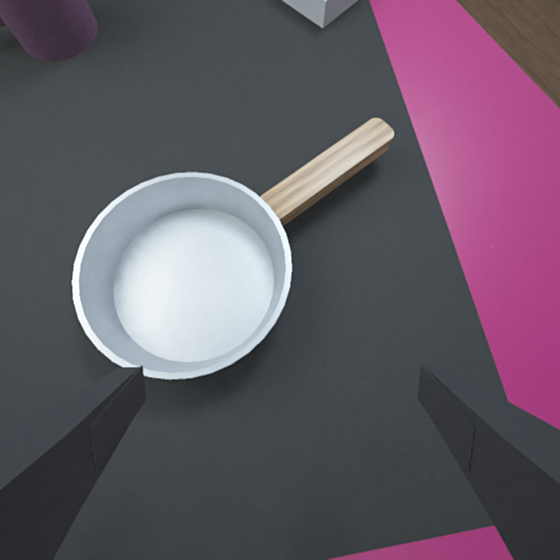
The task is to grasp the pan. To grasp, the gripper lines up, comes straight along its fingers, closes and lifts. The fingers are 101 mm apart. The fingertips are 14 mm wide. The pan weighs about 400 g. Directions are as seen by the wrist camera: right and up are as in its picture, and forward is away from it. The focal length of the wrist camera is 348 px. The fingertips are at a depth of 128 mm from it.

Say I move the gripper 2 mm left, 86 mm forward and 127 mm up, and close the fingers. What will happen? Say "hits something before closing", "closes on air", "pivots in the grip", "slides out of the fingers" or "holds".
closes on air
